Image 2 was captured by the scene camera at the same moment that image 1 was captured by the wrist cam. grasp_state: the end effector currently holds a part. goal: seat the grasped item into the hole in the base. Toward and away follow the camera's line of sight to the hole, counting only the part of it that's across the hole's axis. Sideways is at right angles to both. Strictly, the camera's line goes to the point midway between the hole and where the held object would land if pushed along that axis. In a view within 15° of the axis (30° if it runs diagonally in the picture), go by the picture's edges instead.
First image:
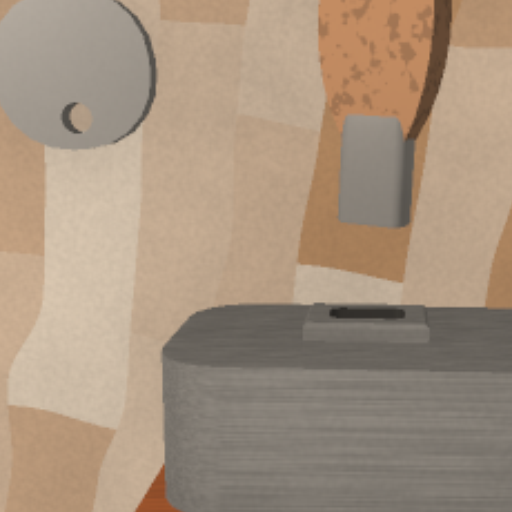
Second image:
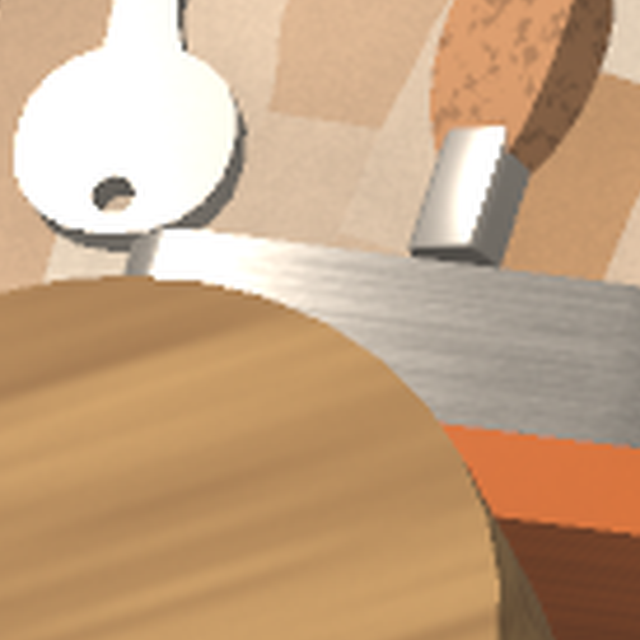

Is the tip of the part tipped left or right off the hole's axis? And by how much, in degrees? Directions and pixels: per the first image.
2.3° left
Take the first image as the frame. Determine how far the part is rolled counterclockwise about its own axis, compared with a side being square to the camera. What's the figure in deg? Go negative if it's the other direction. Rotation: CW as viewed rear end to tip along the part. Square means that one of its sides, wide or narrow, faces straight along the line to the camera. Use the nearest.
-21.6
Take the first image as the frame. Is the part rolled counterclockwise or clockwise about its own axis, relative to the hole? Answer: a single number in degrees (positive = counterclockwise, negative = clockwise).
-20.9
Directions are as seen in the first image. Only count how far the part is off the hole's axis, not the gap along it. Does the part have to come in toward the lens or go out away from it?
in
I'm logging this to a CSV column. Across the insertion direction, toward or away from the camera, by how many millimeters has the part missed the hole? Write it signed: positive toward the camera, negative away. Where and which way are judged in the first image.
-5.7
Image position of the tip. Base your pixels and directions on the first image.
(373, 223)
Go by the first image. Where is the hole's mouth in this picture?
(367, 313)
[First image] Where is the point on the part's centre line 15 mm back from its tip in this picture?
(381, 91)
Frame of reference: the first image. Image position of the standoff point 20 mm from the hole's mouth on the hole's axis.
(369, 132)
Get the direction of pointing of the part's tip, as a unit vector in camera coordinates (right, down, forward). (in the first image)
[-0.06, 0.98, 0.19]
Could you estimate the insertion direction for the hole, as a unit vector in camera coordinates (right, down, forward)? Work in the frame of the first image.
[-0.02, 0.98, 0.19]
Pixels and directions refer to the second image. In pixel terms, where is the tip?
(453, 260)
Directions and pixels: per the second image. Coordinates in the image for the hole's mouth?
(406, 321)
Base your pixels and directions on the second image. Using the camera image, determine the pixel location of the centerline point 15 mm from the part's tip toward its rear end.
(500, 116)
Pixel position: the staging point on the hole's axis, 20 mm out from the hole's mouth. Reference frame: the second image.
(461, 123)
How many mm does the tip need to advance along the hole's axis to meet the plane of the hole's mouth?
9.4 mm
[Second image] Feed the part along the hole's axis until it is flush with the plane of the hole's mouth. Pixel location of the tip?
(428, 353)
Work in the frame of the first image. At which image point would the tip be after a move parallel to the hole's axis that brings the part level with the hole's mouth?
(372, 302)
